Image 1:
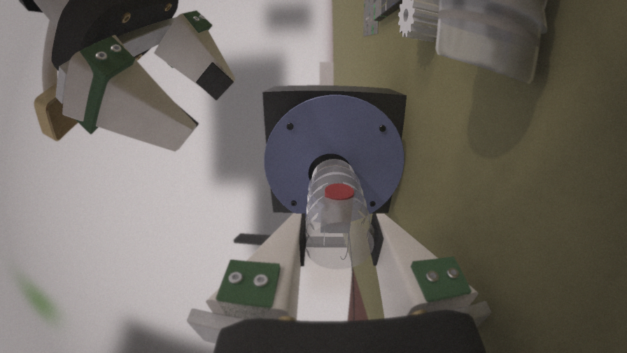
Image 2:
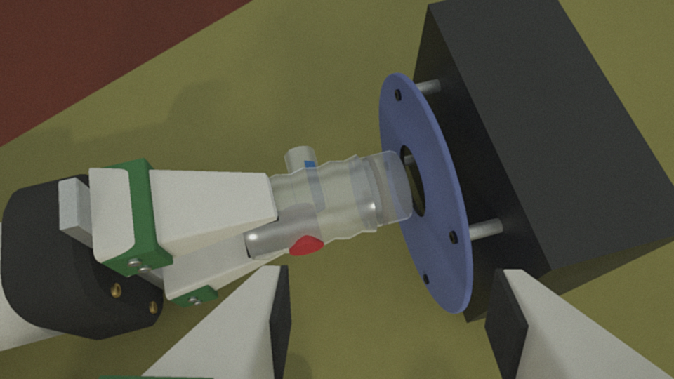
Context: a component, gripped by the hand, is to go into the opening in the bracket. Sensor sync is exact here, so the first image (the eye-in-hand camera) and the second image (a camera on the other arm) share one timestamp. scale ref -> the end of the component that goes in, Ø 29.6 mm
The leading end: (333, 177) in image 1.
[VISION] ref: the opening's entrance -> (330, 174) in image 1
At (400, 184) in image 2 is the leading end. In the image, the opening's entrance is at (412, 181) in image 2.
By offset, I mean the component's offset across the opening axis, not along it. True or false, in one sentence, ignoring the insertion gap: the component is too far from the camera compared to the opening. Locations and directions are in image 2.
True, it is too far from the camera.
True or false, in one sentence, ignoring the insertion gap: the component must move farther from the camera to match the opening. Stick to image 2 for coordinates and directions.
False, it must not move farther from the camera.
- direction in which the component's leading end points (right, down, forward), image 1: [0.03, -0.46, 0.88]
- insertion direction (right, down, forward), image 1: [0.03, -0.46, 0.89]
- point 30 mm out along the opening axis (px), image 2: (342, 198)
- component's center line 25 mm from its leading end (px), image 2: (343, 198)
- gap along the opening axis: 4.3 mm
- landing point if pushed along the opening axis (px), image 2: (410, 181)
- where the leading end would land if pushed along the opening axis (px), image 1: (333, 175)
